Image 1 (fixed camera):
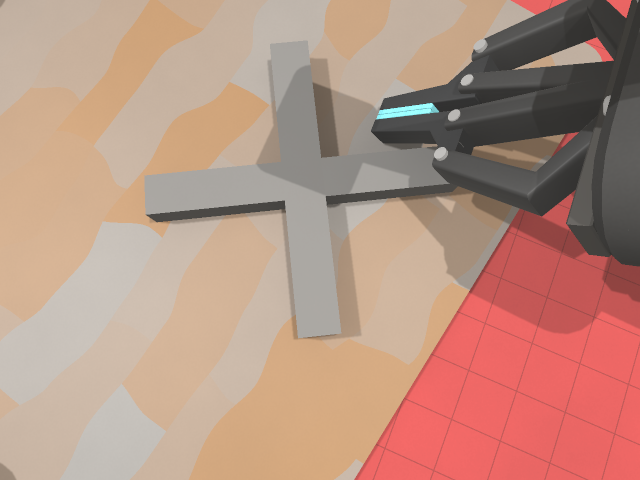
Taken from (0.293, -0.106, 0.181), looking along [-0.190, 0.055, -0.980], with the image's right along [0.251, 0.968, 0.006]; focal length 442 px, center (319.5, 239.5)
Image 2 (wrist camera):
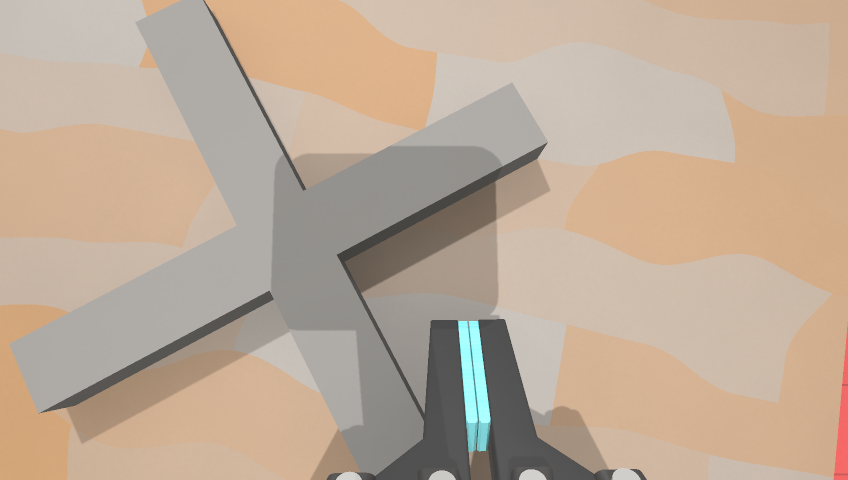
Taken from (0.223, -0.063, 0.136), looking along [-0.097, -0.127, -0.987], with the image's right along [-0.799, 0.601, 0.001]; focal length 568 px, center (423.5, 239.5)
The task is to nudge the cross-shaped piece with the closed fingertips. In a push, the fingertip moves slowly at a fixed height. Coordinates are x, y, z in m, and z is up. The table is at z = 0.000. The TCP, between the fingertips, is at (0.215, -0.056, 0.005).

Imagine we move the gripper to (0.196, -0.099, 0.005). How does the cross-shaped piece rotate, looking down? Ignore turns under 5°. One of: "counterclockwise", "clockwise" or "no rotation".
counterclockwise
